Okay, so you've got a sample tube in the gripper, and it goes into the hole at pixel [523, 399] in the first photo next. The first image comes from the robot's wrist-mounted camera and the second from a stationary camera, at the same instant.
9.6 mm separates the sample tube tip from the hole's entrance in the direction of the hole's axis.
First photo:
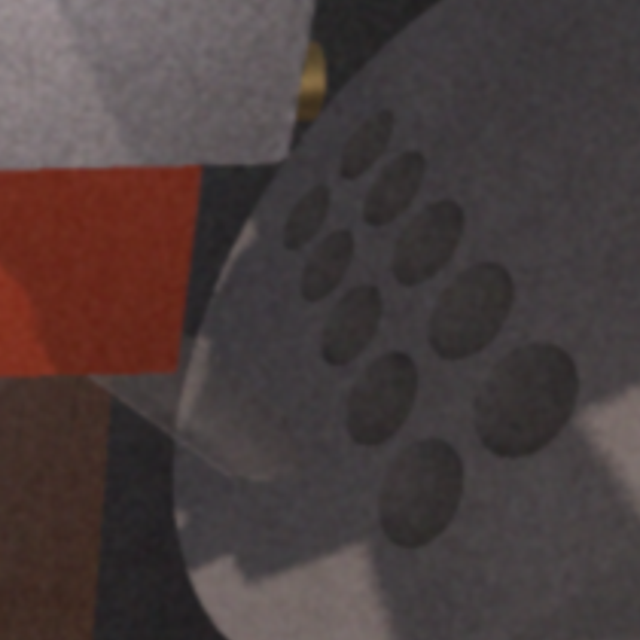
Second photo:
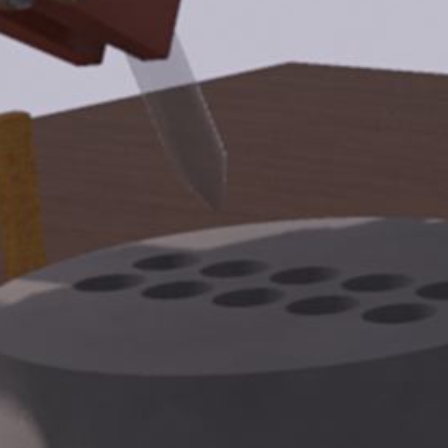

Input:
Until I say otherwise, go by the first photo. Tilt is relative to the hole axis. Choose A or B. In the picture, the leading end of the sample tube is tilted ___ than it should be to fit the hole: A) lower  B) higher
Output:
A
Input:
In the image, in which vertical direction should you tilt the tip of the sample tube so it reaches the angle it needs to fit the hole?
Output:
Up
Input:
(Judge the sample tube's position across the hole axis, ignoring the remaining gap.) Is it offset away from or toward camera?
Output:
Away
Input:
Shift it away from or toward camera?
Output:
Toward
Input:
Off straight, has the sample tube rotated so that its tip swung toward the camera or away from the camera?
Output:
Away from the camera
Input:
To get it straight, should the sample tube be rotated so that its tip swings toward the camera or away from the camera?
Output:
Toward the camera
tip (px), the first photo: (294, 472)
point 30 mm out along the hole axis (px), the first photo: (298, 282)
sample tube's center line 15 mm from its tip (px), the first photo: (221, 417)
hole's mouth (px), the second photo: (109, 282)
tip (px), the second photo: (218, 206)
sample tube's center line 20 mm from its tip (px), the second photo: (181, 117)
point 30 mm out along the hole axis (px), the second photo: (94, 129)
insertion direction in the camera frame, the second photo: [0.04, 0.98, 0.21]
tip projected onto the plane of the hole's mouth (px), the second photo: (222, 253)
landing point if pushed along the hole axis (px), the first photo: (355, 501)
